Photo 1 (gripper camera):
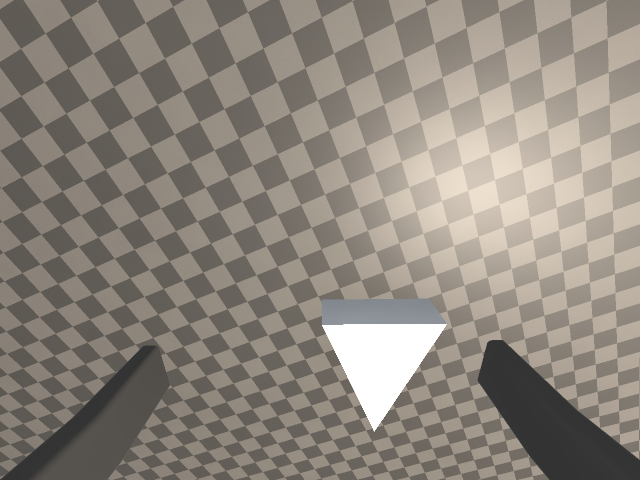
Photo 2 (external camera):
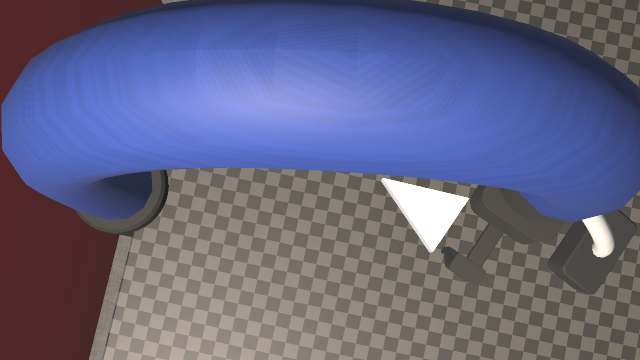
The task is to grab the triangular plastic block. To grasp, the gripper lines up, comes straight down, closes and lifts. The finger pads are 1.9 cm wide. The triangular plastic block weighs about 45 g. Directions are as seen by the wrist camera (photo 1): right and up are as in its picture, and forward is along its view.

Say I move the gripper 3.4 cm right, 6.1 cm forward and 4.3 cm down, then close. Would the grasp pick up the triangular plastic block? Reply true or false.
true
